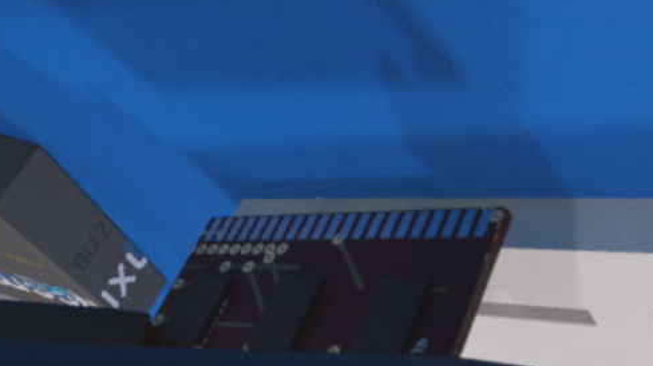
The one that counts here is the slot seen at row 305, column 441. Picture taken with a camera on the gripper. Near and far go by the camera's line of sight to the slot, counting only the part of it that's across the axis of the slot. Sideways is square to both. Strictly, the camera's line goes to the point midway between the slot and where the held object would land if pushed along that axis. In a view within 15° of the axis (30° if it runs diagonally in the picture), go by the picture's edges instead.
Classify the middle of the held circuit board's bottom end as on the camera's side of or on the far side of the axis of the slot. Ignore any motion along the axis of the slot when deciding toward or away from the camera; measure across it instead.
Camera's side

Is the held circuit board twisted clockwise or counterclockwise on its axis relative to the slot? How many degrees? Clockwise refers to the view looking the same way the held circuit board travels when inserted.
0°

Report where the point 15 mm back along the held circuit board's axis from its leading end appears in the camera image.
(293, 325)

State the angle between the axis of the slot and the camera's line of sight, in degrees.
66°

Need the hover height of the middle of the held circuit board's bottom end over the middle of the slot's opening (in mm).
1.1 mm

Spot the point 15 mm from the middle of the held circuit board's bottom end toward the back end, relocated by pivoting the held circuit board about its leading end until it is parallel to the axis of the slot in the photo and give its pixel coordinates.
(288, 324)

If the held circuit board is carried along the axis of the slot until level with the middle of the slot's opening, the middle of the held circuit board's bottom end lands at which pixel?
(350, 207)

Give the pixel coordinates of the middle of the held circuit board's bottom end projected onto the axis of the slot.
(438, 312)
